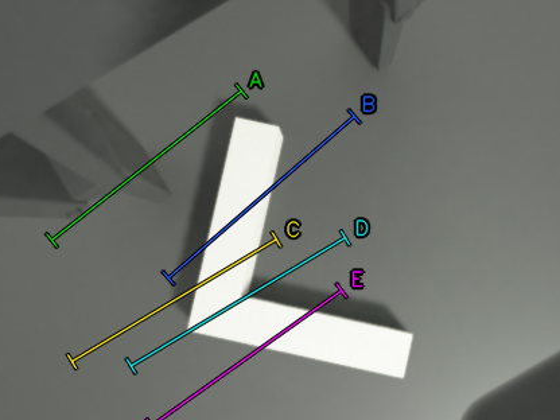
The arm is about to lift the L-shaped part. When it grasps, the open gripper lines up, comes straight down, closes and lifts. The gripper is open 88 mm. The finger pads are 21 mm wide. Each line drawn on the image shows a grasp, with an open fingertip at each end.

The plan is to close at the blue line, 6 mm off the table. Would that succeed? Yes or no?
Yes
